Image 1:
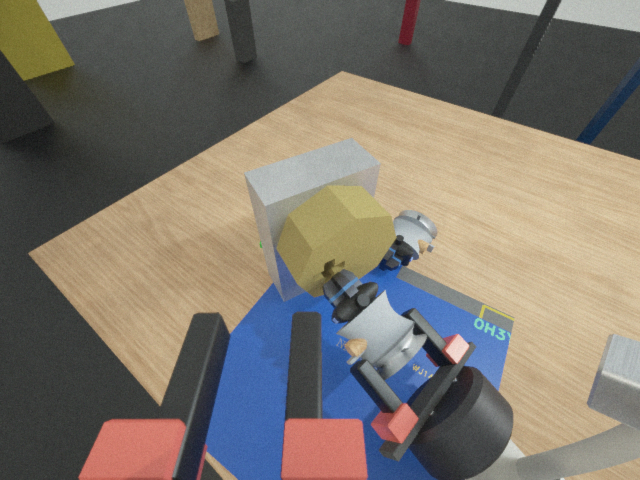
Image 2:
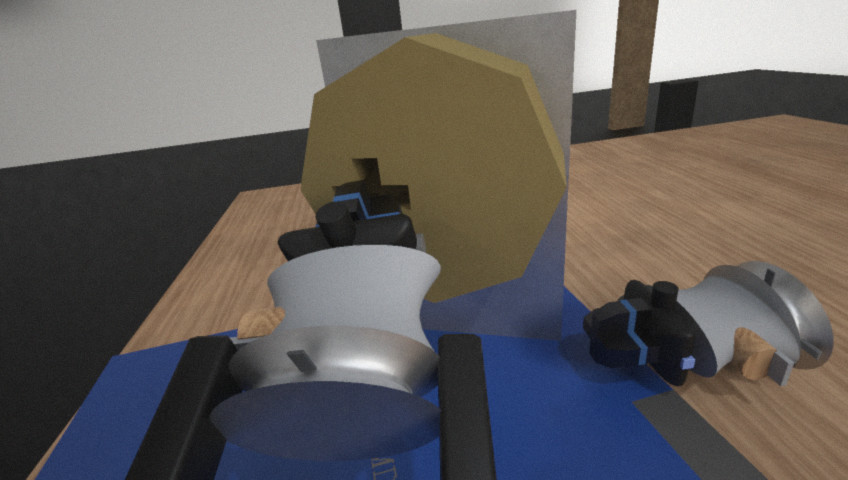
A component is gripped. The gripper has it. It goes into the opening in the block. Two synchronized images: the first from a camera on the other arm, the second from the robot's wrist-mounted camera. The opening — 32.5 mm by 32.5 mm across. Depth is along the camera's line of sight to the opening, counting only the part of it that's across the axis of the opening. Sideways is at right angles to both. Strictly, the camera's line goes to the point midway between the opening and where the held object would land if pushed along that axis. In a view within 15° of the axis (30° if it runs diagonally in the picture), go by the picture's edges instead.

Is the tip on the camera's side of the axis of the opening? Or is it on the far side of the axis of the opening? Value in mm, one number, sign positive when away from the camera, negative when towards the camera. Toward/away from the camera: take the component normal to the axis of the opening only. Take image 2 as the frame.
0.5

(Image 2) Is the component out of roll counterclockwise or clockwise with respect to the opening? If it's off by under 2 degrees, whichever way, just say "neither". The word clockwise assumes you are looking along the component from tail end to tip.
counterclockwise

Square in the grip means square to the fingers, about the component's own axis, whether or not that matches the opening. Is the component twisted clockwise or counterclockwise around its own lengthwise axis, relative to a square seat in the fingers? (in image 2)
counterclockwise

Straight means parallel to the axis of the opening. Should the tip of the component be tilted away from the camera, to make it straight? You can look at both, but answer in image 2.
Yes

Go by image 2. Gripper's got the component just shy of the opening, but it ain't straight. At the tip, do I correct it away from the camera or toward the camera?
Away

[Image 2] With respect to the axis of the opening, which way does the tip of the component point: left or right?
left

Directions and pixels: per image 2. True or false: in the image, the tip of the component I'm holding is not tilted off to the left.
False

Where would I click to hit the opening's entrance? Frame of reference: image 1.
(329, 271)

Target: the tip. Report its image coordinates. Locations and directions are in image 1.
(332, 277)

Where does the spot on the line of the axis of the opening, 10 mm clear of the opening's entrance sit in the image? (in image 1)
(335, 280)

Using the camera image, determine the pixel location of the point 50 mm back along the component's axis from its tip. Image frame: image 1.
(371, 323)

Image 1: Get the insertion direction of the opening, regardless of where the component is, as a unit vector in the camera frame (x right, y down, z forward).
[-0.49, -0.69, 0.54]

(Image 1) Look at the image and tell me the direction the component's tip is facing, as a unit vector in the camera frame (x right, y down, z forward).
[-0.64, -0.74, 0.19]

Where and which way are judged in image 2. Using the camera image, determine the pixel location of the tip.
(363, 205)

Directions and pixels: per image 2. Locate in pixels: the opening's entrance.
(370, 198)

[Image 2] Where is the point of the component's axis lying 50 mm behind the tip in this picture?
(347, 310)

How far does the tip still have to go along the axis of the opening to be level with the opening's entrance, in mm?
6.8 mm

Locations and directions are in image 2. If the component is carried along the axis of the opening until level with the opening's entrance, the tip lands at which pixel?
(370, 198)

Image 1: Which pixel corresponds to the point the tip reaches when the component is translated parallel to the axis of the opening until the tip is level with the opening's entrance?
(328, 272)

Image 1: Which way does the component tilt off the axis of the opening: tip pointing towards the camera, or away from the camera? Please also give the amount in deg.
towards, 21 degrees
